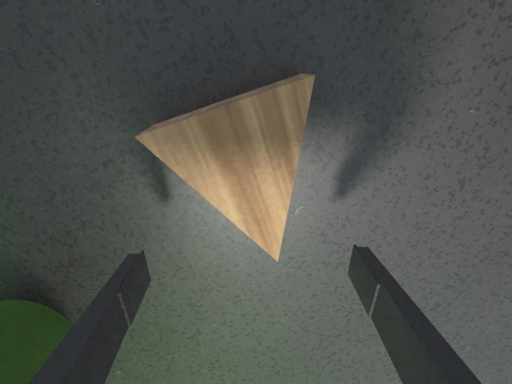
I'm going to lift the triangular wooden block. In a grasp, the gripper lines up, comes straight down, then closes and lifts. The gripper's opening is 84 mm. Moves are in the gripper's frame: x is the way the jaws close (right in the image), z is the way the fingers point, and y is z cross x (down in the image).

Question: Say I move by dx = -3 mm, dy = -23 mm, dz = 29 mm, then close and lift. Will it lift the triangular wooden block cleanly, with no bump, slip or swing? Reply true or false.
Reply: true
